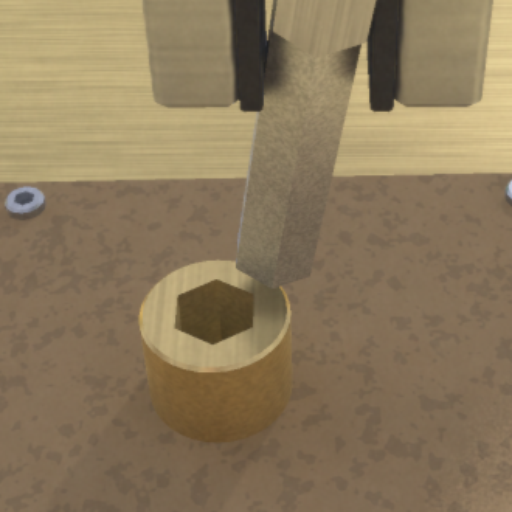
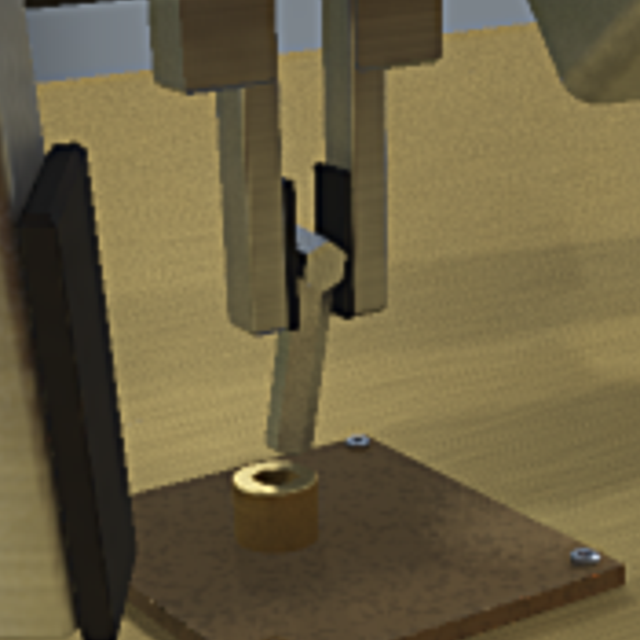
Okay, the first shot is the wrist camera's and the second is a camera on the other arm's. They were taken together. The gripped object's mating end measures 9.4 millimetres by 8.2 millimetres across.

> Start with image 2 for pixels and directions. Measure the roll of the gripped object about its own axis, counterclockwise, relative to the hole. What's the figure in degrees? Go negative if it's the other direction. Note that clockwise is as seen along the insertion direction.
-2
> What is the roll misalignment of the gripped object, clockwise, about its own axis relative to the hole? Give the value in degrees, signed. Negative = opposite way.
2
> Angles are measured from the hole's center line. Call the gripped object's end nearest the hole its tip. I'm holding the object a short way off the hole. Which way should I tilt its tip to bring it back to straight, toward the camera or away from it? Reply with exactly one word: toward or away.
away
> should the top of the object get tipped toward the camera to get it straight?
yes
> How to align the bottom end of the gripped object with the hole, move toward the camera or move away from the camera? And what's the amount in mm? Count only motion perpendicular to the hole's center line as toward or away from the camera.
Toward, 8 mm
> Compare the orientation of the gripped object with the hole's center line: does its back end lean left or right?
Right
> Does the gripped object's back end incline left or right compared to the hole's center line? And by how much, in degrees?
Right, 9 deg
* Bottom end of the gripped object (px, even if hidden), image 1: (272, 259)
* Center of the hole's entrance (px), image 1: (214, 311)
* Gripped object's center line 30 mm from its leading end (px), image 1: (313, 42)
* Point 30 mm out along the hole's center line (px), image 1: (194, 85)
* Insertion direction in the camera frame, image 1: [0.03, 0.76, 0.65]
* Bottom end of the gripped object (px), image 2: (288, 448)
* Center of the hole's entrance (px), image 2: (274, 476)
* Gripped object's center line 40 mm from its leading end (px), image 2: (314, 240)
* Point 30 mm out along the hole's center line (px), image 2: (267, 321)
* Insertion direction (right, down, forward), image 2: [0.03, 0.86, 0.51]
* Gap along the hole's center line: 3 mm
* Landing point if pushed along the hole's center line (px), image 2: (288, 461)
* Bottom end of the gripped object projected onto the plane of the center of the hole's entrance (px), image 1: (273, 276)
